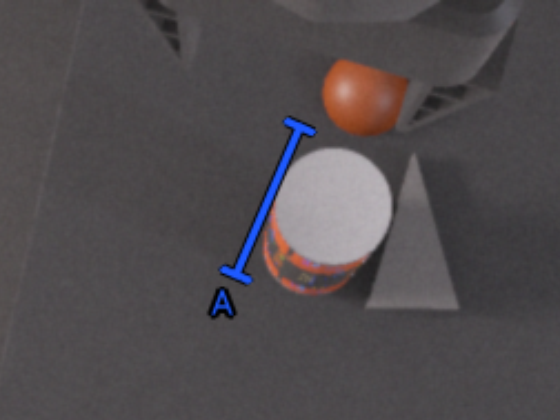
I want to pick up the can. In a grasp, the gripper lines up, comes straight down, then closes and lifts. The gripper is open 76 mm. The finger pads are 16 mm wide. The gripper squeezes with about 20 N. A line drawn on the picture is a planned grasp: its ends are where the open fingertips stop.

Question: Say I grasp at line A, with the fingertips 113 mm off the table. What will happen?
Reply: It slips out as the fingers close.
